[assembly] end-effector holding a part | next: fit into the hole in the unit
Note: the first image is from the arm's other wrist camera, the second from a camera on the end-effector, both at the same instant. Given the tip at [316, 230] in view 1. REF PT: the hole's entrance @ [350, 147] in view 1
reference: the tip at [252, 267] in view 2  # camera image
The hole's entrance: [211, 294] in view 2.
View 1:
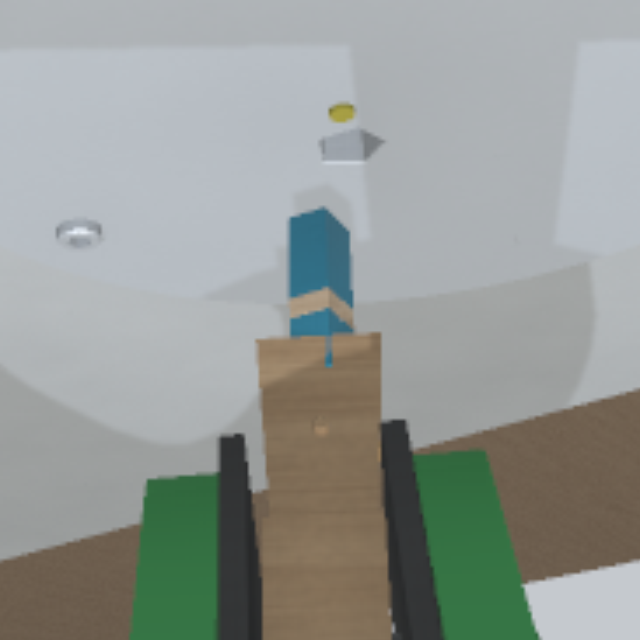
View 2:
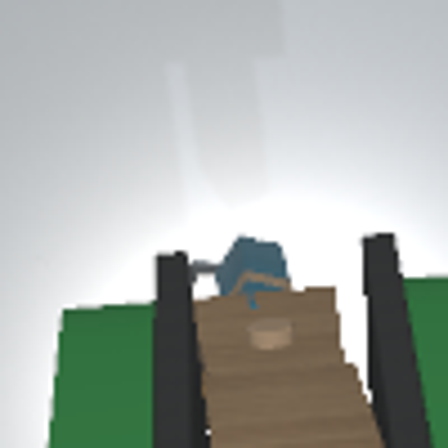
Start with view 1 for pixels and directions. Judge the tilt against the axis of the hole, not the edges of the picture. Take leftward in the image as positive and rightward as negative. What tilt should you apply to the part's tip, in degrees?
2°
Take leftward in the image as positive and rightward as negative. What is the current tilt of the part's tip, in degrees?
-2°
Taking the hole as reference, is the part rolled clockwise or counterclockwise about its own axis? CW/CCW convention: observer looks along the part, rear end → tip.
Clockwise
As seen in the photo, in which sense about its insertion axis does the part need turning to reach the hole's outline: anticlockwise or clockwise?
anticlockwise
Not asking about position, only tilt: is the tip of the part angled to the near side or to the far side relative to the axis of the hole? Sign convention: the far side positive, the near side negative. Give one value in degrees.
21
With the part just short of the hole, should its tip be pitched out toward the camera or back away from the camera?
Out toward the camera
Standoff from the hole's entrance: 6.3 mm
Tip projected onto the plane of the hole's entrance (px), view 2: [253, 274]
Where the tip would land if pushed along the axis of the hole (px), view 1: [310, 157]
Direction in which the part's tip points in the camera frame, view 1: [-0.01, -0.87, 0.50]
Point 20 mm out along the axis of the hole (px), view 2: [201, 273]
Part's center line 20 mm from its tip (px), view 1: [321, 423]
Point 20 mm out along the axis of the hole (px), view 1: [369, 385]
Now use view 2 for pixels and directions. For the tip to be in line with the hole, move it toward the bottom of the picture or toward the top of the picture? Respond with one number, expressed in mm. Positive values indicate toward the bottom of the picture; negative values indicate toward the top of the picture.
1.4
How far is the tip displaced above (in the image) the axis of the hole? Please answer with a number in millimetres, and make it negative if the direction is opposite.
1.4
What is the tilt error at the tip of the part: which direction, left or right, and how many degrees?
Left, 4°
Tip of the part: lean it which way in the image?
Right
